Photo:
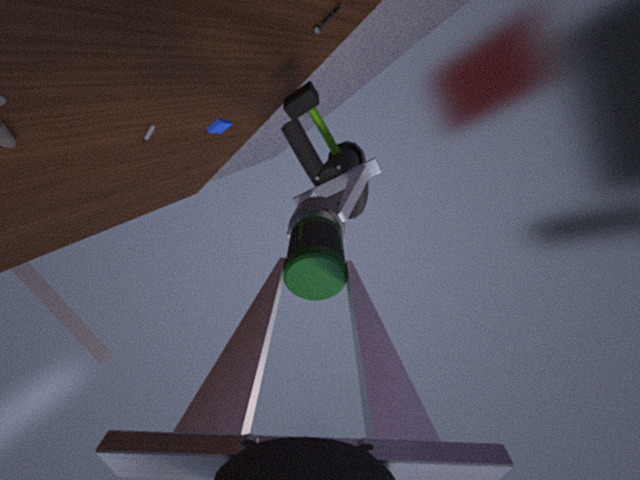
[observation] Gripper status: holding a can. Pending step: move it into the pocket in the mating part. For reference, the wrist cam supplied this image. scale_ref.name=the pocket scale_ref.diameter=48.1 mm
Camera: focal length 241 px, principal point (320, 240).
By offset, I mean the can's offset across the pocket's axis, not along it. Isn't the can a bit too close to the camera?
Yes
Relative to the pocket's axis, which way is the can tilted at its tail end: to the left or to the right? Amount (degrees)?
Right, 9°
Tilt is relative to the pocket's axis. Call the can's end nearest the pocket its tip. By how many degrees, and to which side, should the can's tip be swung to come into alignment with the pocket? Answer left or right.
9 degrees, right
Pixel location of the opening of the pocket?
(315, 232)
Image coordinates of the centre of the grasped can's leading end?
(316, 237)
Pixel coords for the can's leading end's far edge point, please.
(310, 254)
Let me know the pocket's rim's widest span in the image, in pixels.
49 px
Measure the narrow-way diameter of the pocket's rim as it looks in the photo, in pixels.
41 px
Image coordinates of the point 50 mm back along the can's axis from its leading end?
(315, 276)
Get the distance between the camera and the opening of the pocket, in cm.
23.8 cm
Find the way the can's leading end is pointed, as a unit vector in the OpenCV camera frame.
[0.00, -0.57, 0.82]
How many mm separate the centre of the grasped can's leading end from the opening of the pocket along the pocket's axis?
22 mm
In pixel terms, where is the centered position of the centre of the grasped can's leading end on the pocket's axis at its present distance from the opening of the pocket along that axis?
(312, 244)
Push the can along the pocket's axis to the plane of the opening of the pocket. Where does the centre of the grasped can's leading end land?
(319, 225)
